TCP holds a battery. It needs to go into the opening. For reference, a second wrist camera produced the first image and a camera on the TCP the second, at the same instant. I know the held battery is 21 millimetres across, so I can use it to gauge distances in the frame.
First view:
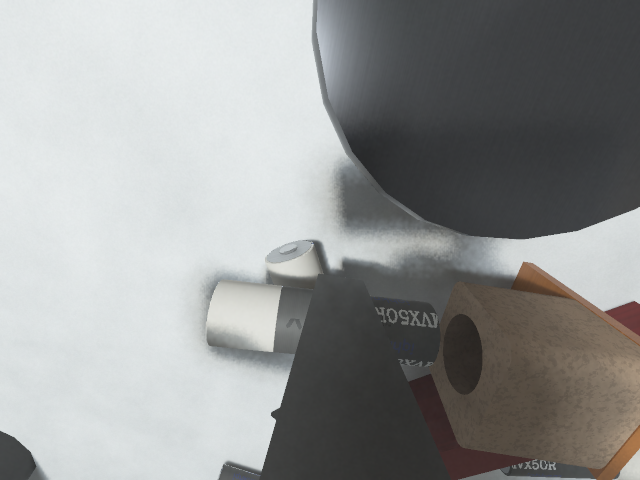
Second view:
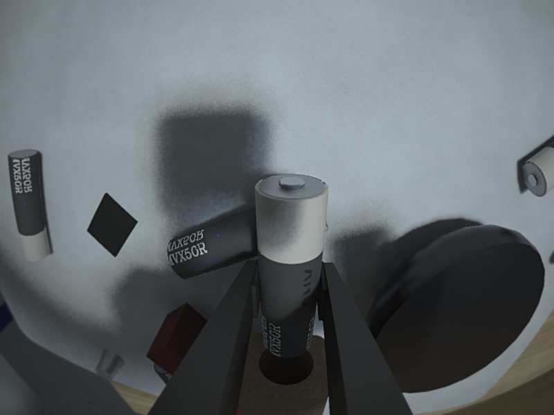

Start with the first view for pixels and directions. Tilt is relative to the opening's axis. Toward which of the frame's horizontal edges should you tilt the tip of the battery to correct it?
Toward the bottom edge
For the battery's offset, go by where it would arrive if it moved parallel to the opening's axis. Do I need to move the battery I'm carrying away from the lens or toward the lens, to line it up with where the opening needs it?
I need to move it toward the lens.
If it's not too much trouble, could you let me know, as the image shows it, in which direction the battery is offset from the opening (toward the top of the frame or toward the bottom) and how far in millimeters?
Toward the top of the frame, 4.2 mm
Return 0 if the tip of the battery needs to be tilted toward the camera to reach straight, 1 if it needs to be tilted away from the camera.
0
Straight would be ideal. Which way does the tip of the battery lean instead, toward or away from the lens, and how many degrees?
Away from the lens, 3°
